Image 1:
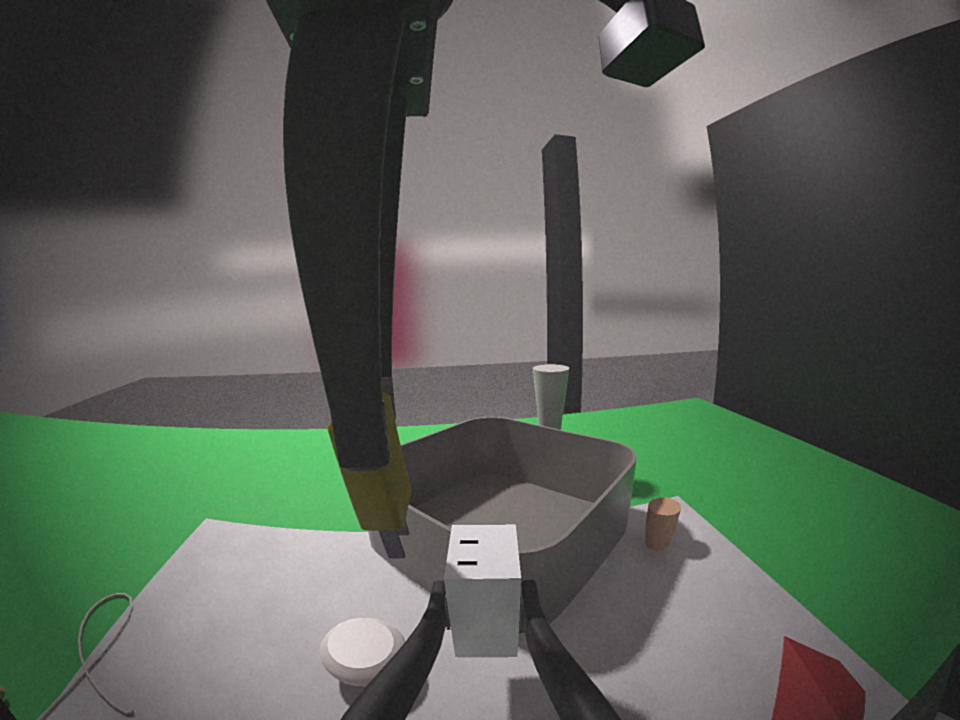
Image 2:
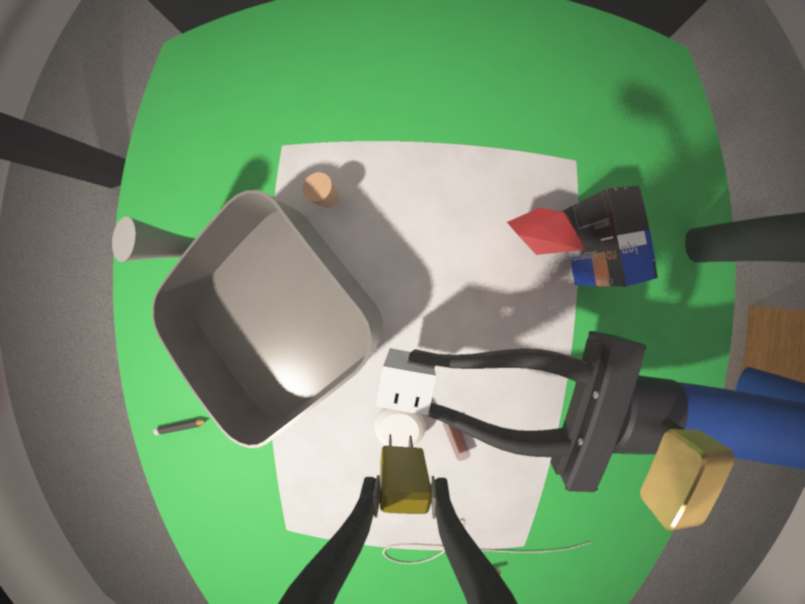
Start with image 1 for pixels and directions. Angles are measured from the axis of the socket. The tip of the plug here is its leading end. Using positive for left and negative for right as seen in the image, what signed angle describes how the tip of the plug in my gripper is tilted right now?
-5.7°
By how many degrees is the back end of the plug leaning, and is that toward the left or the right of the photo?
5.7°, toward the left.
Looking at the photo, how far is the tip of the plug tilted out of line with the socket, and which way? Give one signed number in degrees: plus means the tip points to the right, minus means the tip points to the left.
5.7°
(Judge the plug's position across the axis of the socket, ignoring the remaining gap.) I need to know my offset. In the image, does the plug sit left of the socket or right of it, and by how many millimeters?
Left of it, 25.6 mm
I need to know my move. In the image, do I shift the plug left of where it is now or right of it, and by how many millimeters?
Right of it, 25.6 mm
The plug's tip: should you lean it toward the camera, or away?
toward
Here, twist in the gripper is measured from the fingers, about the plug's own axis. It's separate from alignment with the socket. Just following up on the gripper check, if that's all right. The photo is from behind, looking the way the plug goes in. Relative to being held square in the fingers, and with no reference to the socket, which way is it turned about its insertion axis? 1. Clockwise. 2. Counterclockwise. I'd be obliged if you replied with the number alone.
1
